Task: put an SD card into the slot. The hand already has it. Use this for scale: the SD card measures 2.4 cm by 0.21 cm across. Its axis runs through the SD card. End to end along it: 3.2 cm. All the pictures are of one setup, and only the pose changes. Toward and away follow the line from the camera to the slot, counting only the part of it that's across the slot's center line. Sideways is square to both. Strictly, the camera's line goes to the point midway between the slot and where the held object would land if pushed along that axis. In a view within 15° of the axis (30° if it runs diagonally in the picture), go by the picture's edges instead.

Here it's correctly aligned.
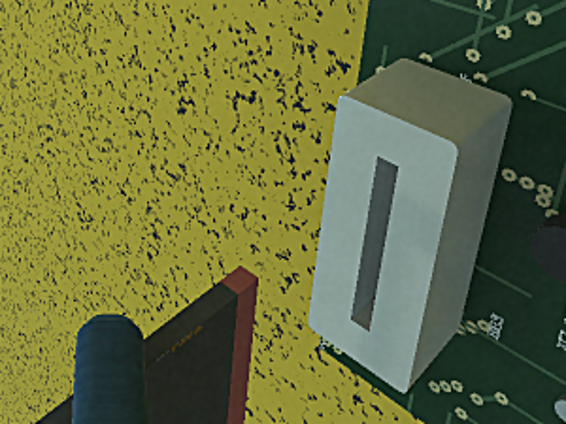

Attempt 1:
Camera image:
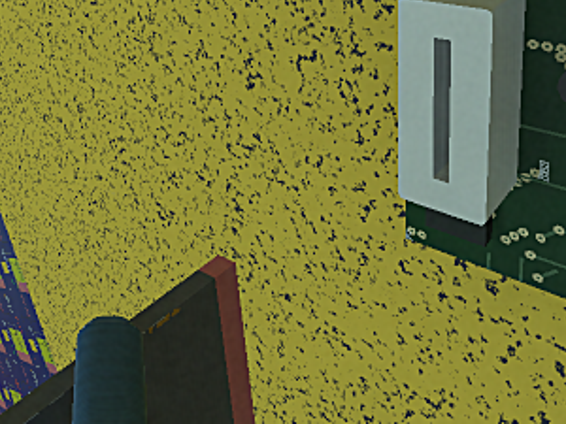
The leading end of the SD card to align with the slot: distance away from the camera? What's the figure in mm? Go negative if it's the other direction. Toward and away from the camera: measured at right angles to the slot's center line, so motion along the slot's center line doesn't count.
3

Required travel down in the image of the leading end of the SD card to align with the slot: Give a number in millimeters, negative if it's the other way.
-5

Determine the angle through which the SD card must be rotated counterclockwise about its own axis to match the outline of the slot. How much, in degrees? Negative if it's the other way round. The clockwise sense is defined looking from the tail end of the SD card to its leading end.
-4

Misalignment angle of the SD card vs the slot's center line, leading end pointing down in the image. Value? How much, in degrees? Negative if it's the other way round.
3

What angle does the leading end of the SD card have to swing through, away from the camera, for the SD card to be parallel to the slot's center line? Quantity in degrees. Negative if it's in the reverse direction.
1
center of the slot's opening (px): (441, 111)

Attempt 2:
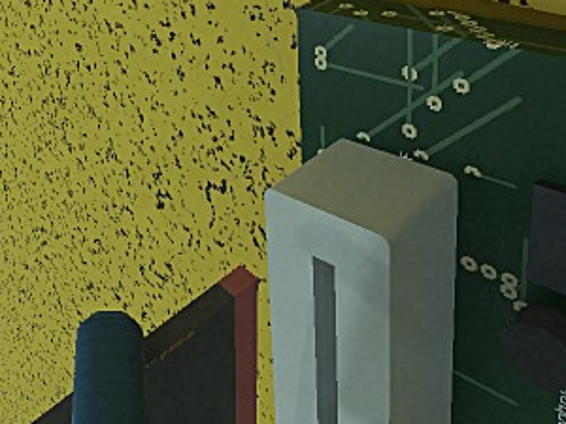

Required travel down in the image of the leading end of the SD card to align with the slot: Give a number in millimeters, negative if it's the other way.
5

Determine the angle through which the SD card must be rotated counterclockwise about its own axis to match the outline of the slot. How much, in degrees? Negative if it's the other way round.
9

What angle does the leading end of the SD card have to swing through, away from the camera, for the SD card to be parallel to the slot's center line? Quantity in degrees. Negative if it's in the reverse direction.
7
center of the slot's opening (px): (326, 361)

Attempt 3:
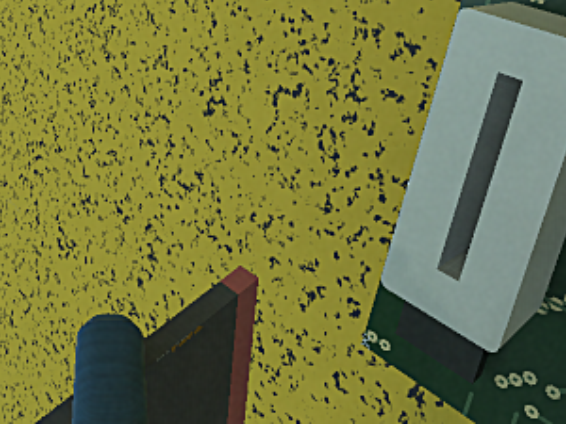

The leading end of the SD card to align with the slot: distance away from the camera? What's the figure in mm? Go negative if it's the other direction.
-19

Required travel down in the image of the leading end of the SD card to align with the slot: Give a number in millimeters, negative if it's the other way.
-4

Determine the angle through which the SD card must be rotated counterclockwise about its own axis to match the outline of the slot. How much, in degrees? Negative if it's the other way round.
0

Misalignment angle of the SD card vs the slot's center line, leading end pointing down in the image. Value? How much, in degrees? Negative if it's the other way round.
-8

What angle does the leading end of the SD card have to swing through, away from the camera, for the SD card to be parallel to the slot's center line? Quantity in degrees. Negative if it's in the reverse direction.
11
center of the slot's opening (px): (477, 179)

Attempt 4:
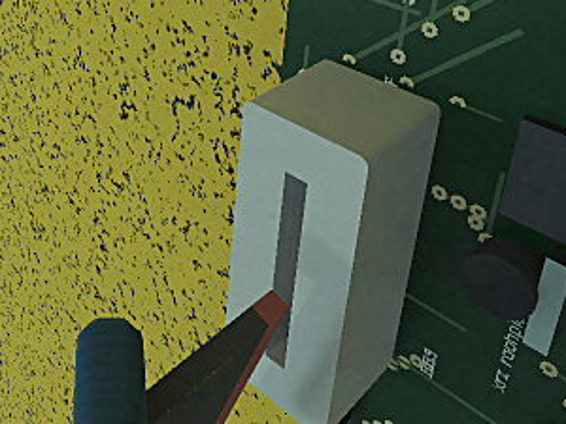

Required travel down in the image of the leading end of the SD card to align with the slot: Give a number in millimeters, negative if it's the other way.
-4

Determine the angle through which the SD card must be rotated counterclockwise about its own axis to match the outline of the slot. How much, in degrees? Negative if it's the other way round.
16

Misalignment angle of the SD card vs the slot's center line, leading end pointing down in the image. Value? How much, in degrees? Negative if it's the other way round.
1

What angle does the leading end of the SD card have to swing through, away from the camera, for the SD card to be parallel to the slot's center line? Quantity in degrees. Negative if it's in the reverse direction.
-1
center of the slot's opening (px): (284, 275)

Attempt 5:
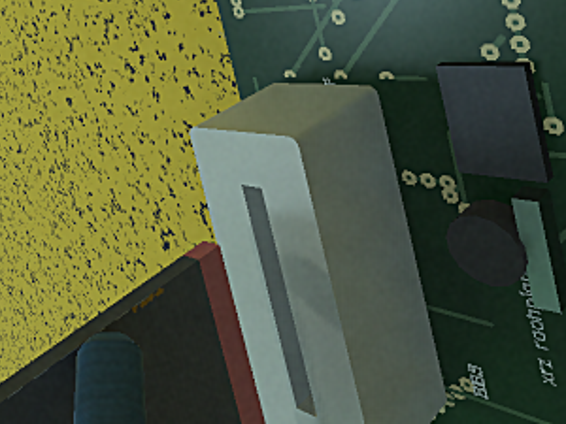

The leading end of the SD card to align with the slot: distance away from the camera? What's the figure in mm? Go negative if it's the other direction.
-3

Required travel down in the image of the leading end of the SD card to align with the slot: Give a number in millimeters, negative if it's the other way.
-2

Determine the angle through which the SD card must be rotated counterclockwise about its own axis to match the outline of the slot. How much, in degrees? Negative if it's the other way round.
-1

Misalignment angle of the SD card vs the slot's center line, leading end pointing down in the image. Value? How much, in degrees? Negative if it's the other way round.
0

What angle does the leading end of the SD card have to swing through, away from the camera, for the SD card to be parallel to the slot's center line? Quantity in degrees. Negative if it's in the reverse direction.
0
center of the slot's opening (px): (279, 301)

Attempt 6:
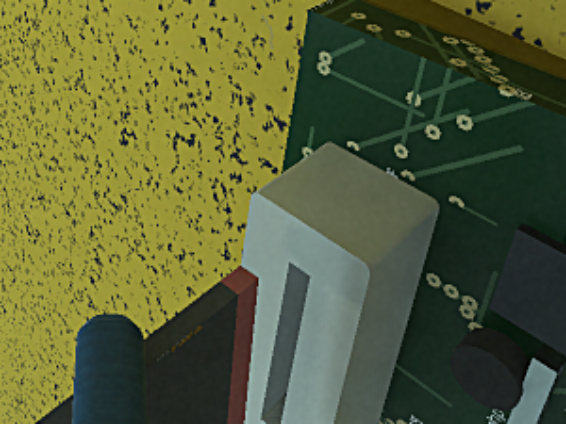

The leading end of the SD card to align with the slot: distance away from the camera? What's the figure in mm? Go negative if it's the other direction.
6

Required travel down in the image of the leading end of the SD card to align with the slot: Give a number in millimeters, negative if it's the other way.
2

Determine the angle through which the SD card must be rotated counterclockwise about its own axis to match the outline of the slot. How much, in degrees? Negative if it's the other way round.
-3

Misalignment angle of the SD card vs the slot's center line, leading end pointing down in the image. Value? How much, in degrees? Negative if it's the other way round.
0

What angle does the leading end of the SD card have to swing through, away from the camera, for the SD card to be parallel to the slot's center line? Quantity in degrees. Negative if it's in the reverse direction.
0
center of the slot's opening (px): (283, 352)

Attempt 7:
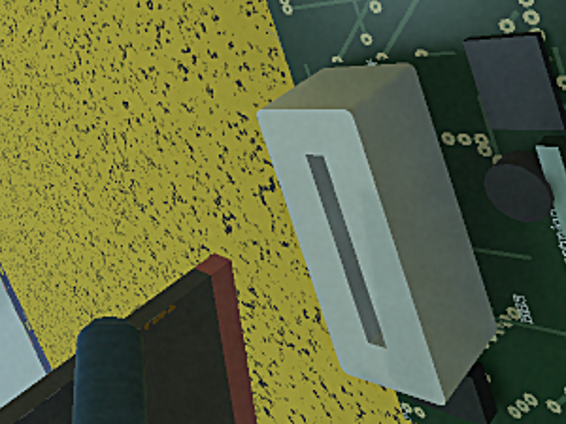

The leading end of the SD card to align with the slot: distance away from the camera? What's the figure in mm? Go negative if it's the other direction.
2

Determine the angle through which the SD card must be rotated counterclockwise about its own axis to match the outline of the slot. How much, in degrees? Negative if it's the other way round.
11

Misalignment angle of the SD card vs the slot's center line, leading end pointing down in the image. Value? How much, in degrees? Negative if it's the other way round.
2

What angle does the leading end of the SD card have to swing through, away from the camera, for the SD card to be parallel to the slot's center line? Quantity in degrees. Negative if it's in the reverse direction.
-3
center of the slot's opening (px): (346, 251)
